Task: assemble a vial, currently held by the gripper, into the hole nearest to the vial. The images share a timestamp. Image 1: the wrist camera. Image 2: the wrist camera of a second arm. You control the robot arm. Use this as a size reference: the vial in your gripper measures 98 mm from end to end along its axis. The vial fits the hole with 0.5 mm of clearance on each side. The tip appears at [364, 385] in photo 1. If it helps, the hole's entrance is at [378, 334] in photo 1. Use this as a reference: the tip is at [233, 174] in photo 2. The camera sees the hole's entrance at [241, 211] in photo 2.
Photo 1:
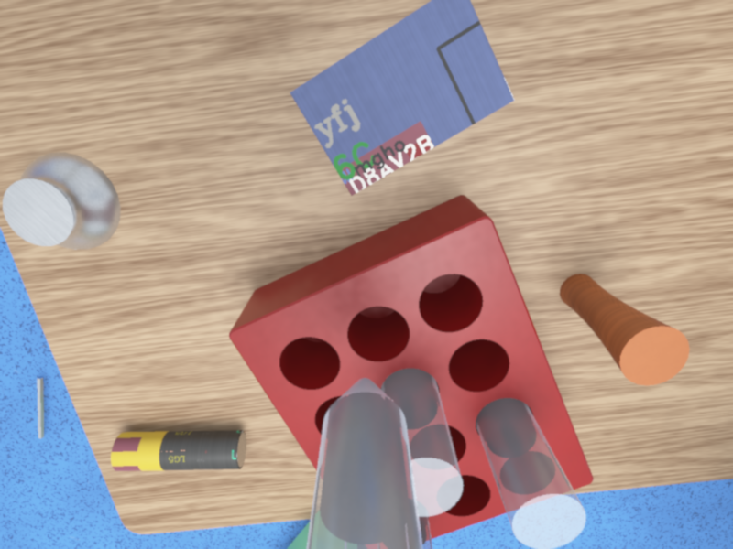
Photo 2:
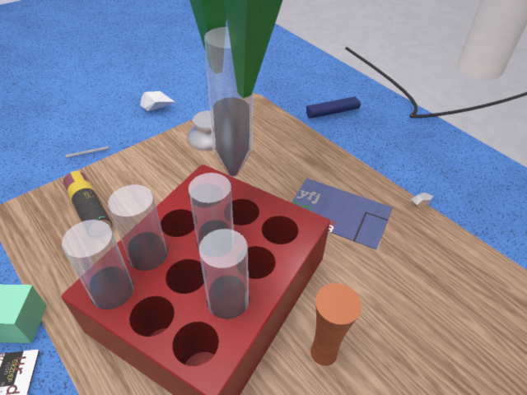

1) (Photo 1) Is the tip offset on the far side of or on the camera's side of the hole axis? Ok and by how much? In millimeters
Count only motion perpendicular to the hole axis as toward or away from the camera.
2.0 mm to the far side
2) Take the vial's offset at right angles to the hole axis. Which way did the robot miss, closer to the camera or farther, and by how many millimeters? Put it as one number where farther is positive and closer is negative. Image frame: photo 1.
+2.0 mm
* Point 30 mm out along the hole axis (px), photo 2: [240, 183]
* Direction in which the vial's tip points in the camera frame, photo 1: [0.00, -0.33, 0.94]
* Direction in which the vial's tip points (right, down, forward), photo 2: [-0.03, 0.70, 0.71]
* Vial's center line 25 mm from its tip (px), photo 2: [232, 146]
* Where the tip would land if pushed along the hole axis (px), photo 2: [235, 207]
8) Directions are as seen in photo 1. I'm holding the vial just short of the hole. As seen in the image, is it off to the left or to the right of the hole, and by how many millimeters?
To the left, 6.1 mm
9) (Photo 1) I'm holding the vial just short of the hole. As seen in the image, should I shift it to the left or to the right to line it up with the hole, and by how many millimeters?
To the right, 6.1 mm
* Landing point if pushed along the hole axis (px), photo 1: [364, 339]
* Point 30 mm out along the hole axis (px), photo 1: [381, 373]
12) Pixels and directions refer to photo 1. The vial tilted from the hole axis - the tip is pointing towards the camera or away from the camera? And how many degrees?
1° away
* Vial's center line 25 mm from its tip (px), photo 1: [364, 431]
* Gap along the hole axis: 34.9 mm
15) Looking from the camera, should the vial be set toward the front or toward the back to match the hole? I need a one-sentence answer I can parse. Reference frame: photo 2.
It should be set toward the front.
